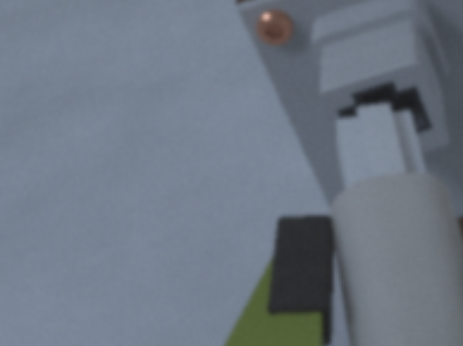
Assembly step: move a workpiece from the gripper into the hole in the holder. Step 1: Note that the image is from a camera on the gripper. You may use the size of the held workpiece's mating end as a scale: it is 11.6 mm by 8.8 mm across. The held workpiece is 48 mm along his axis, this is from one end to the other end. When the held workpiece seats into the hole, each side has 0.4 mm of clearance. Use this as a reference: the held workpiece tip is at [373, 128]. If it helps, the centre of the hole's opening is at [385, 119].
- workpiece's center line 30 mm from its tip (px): [408, 291]
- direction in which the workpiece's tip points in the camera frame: [-0.18, -0.65, 0.74]
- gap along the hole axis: 10.5 mm
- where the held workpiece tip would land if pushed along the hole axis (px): [371, 93]

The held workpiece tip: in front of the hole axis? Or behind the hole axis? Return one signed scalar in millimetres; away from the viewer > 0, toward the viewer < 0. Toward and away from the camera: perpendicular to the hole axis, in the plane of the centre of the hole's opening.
-5.3

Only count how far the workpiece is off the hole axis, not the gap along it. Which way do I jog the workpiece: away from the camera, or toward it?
away

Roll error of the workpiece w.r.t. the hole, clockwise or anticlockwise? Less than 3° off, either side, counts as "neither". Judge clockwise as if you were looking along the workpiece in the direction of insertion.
clockwise

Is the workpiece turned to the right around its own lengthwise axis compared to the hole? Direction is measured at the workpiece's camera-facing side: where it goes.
yes

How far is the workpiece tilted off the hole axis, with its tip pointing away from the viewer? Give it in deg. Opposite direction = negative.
-15

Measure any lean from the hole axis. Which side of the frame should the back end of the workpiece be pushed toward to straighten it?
Left
